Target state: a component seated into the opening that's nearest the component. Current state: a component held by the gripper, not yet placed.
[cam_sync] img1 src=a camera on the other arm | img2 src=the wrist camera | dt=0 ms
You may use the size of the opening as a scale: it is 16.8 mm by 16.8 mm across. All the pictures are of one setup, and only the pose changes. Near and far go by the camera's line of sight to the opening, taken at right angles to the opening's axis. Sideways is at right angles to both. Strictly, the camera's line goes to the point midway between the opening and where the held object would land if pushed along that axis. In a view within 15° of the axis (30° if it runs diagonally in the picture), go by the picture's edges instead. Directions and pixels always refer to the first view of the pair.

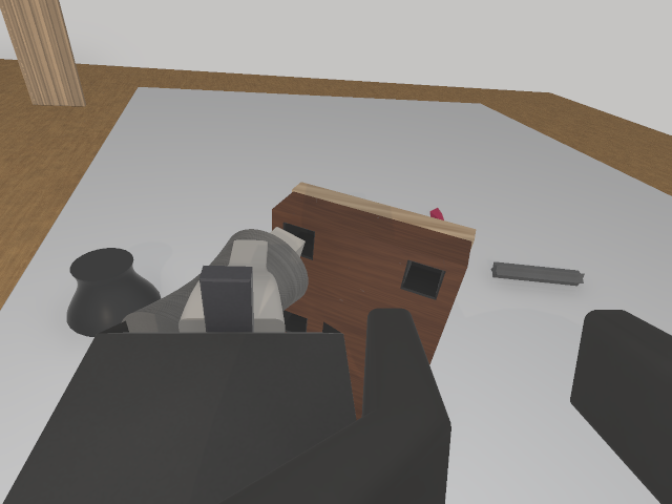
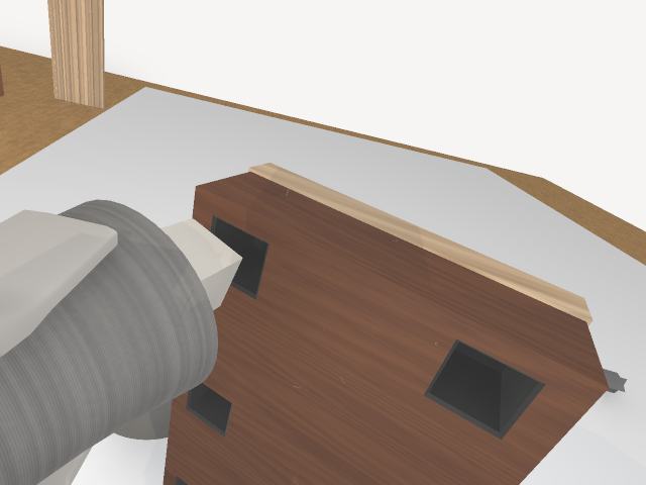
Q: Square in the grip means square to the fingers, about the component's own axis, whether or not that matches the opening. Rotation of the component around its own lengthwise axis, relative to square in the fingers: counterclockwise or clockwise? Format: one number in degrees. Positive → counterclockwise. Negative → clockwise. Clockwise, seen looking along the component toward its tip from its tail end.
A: -12

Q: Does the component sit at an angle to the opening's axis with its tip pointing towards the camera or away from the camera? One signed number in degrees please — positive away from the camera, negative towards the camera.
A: 2

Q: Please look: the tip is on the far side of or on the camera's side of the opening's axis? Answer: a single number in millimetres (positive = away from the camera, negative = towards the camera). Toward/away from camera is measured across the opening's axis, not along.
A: 0

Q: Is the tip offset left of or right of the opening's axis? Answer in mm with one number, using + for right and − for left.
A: -2
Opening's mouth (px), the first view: x=298, y=241

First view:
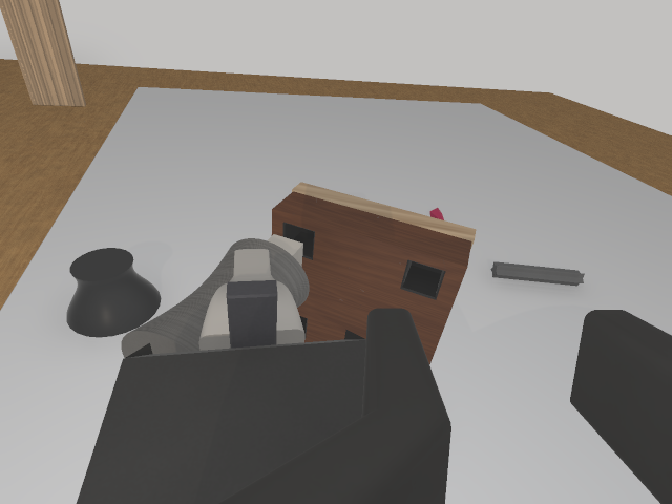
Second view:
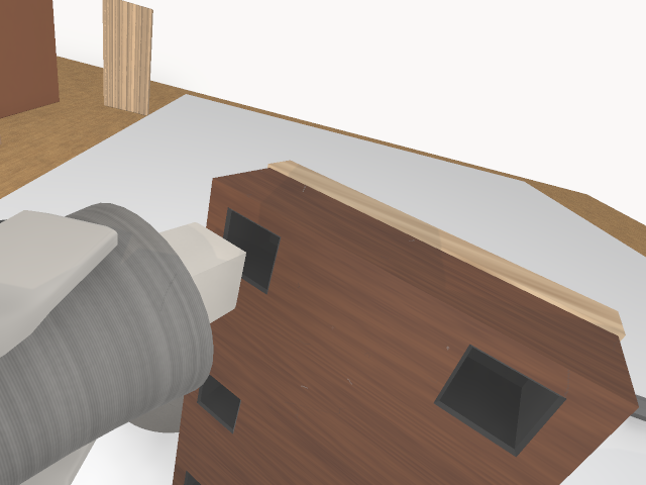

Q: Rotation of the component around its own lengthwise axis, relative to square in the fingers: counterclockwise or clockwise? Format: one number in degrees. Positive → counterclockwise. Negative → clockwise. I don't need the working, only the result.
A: 0

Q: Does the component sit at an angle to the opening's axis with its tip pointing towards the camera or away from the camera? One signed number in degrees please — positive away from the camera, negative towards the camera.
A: 0

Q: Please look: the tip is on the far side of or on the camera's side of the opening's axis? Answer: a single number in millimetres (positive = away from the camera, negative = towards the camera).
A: 0

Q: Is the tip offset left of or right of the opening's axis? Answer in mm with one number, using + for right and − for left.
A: 0
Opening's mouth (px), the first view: x=298, y=241

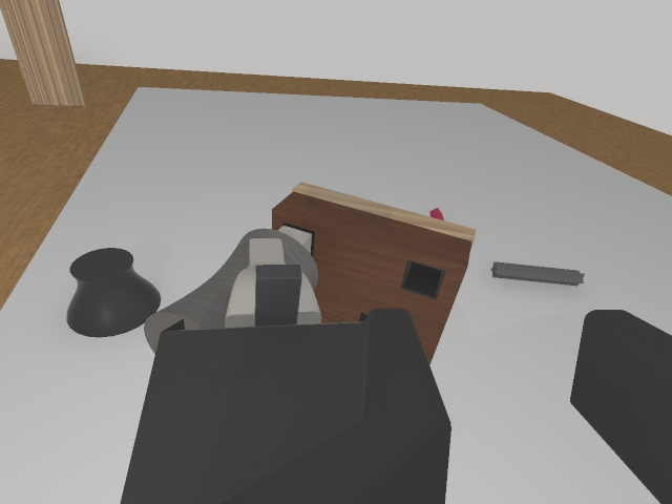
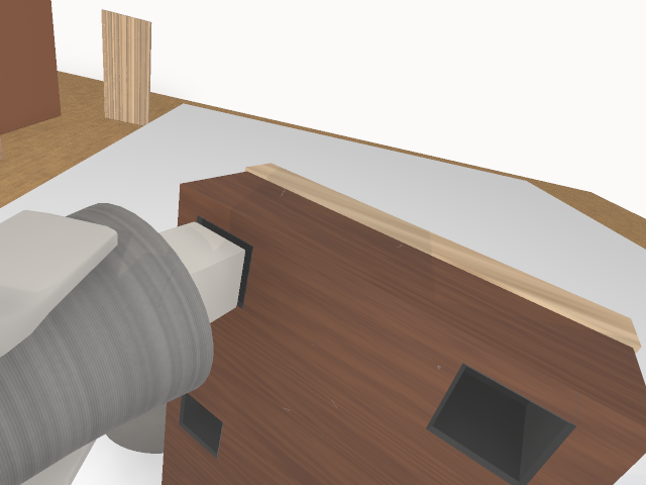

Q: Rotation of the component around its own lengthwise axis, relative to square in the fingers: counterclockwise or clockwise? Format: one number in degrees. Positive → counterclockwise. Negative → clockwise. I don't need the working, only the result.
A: 2

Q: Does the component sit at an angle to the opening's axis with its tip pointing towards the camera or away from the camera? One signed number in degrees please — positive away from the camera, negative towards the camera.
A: 0

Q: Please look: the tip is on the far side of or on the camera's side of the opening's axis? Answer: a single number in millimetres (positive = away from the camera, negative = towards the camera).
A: 0
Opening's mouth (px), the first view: x=298, y=241

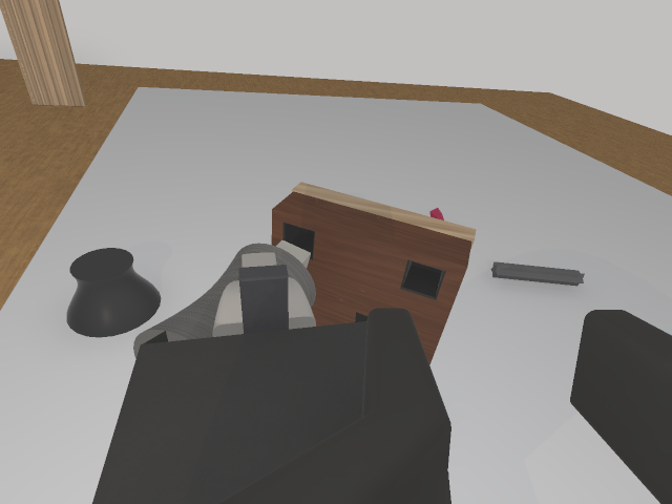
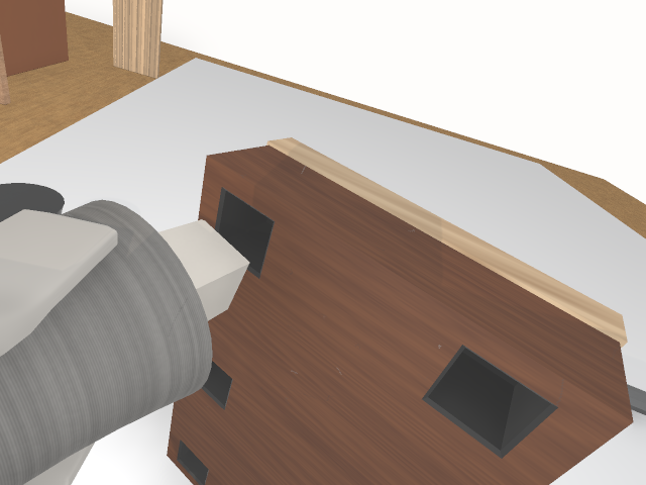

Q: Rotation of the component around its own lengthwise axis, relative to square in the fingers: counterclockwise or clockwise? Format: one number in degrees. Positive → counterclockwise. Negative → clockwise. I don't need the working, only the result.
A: -13

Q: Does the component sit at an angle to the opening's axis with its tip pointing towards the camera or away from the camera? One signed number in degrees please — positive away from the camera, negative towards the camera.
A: 3

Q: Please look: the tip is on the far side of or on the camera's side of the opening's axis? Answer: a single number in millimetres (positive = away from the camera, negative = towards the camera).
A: 3

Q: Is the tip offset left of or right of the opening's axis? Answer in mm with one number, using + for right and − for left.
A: 4
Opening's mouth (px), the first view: x=298, y=241

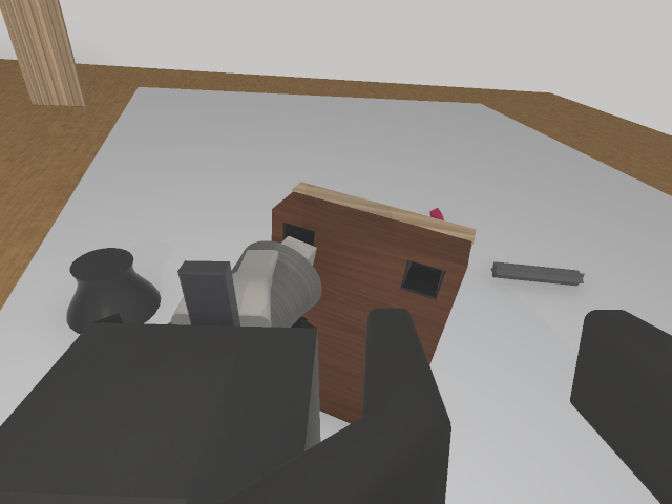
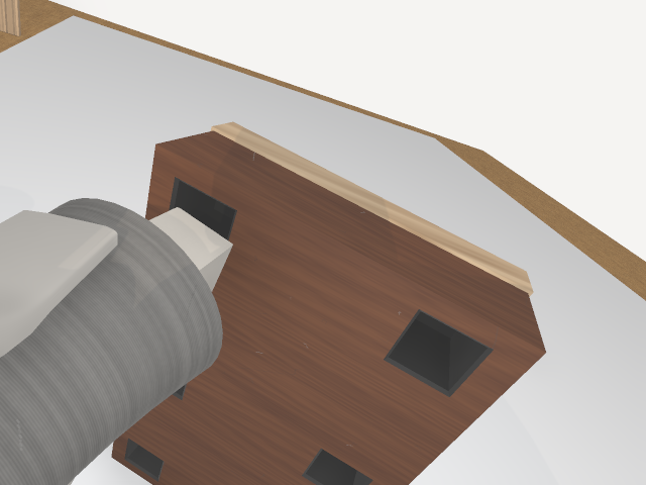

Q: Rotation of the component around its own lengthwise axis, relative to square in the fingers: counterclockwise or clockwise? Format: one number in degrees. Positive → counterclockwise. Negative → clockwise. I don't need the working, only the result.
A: -13

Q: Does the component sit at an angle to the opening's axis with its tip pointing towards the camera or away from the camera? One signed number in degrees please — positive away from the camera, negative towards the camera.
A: 0

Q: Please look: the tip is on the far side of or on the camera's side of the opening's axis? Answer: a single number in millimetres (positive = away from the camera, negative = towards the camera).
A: 1

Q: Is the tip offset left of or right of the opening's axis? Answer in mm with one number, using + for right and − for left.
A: 5
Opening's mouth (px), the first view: x=298, y=241

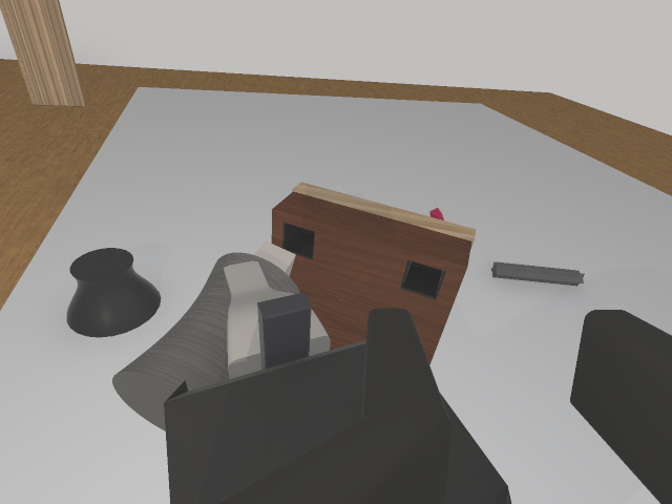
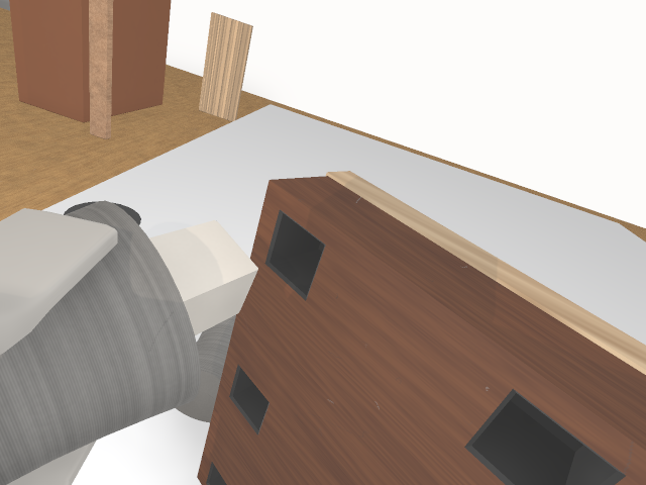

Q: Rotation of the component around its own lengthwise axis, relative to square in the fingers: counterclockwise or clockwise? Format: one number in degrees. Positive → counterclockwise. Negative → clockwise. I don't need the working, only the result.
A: -14

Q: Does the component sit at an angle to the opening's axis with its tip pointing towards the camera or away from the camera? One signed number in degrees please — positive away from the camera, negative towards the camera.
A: -2

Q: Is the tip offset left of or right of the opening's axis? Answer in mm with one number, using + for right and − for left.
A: -1
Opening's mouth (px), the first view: x=298, y=241
